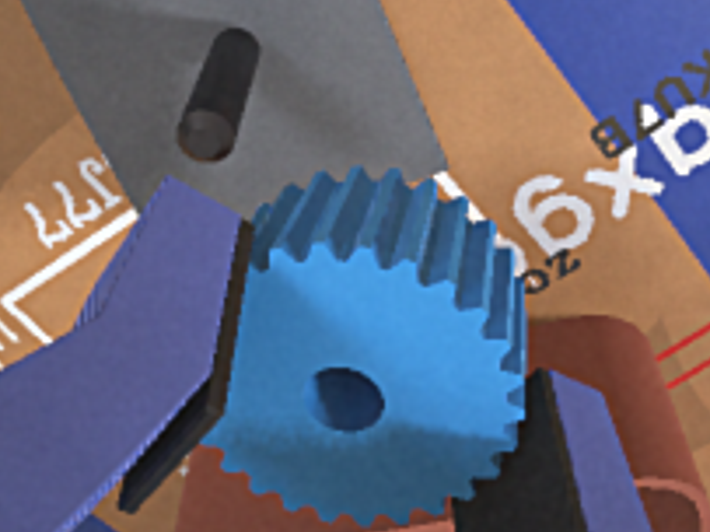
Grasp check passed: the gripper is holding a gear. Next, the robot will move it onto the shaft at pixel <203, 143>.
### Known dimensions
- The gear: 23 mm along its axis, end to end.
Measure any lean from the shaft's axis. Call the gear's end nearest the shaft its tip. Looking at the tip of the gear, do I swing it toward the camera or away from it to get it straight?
Toward

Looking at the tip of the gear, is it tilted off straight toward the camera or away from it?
Away
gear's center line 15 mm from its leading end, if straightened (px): (375, 376)
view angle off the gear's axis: 32°
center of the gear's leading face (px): (374, 303)

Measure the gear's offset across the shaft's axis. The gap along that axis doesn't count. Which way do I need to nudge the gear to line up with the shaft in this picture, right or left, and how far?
Left, 27.4 mm

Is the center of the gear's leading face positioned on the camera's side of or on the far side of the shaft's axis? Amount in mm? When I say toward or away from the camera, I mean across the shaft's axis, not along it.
13.6 mm to the far side
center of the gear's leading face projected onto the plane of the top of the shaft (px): (374, 248)
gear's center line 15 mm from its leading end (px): (355, 362)
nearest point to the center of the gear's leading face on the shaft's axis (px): (186, 192)

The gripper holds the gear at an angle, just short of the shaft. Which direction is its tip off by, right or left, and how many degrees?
Right, 10 degrees

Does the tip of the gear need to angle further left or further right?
Further left
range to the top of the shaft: 13.4 cm
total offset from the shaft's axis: 30.6 mm
